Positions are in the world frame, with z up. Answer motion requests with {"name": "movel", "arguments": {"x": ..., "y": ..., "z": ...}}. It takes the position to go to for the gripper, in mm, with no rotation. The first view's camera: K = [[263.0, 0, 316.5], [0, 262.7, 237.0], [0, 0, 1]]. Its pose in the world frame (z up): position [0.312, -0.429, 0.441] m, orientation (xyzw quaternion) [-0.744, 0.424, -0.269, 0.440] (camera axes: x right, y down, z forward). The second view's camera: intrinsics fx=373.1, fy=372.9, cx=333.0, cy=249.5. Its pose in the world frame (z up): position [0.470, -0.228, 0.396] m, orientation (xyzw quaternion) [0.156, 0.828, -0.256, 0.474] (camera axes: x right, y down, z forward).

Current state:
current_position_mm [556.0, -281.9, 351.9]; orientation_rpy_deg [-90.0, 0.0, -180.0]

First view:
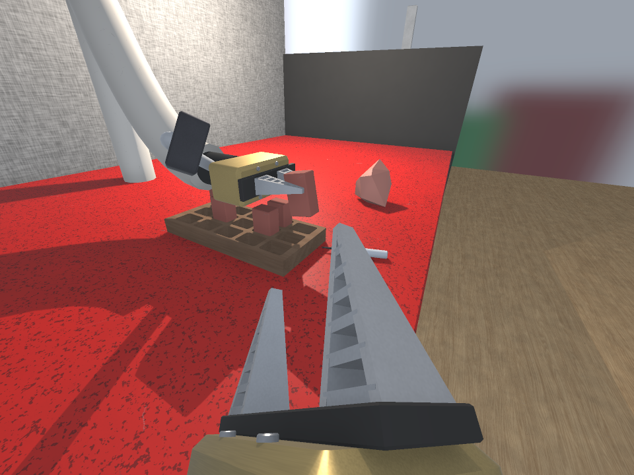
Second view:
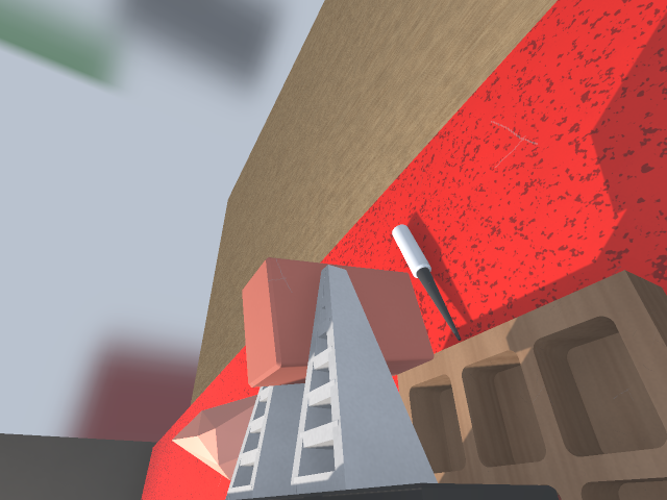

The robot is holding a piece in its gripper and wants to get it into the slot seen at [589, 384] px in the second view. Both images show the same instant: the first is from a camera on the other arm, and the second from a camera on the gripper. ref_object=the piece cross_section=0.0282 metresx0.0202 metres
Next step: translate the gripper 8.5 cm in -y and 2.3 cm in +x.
{"name": "movel", "arguments": {"x": 579.0, "y": -366.9, "z": 351.9}}
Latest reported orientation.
[-90.0, 0.0, -180.0]
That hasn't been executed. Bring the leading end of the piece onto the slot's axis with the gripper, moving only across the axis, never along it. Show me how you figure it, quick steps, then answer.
Now at [556.0, -281.9, 351.9]
Move by [-30.7, 22.0, 0.0]
x: 556.0 - 30.7 = 525.3
y: -281.9 + 22.0 = -259.9
z: 351.9 + 0.0 = 351.9
Answer: {"name": "movel", "arguments": {"x": 525.3, "y": -259.9, "z": 351.9}}
